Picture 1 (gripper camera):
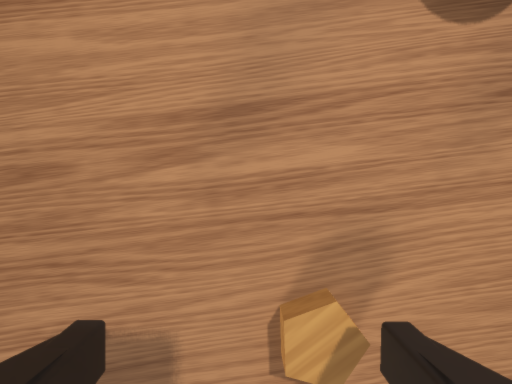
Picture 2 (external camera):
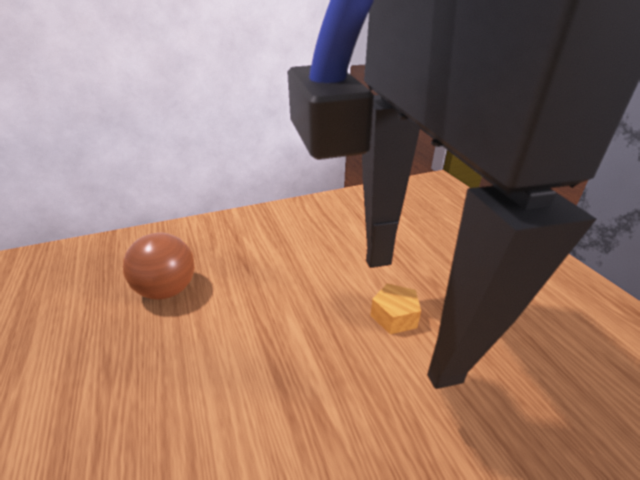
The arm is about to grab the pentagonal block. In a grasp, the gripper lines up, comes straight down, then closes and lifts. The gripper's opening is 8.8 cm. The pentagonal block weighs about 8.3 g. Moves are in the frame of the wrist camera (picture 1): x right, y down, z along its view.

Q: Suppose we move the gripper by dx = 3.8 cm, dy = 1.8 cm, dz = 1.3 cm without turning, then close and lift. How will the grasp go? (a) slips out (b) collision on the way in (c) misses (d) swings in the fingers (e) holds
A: c

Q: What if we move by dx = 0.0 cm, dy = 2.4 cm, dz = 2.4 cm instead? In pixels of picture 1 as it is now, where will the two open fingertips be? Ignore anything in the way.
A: [132, 382] and [358, 382]

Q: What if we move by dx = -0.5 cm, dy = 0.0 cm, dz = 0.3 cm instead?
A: [94, 342] and [362, 343]

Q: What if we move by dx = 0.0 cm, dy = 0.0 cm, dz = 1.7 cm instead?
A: [125, 326] and [364, 327]

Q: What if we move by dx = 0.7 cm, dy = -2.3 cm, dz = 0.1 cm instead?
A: [130, 272] and [400, 274]

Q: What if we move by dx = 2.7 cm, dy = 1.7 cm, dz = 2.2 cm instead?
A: [201, 366] and [430, 367]

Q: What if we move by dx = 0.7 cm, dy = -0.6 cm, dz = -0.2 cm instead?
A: [124, 330] and [403, 332]
